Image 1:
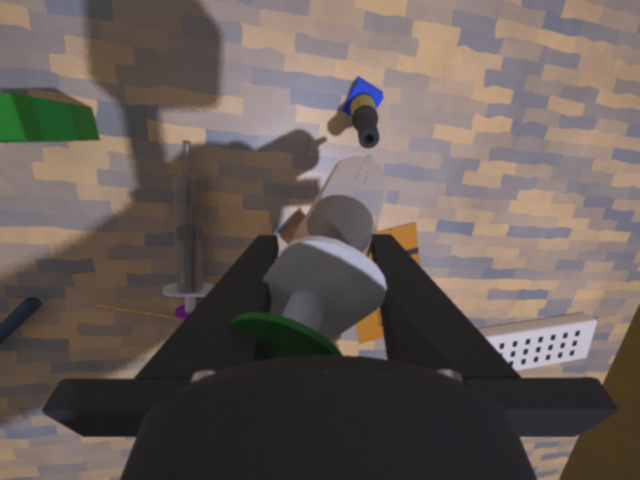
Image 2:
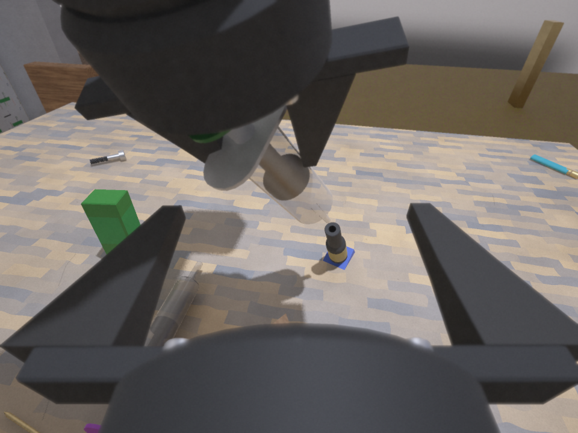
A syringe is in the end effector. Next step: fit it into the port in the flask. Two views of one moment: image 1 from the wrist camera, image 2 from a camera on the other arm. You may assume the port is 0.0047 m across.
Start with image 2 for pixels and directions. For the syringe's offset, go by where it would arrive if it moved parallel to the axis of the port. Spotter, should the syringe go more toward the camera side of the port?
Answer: No

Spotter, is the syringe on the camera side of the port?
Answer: Yes

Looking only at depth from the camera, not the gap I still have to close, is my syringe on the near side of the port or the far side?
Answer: It's on the near side.

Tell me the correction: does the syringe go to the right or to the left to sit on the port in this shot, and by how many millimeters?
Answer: To the right, 1.3 millimeters

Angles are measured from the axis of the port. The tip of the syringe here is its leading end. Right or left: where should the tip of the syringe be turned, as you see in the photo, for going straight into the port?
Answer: left
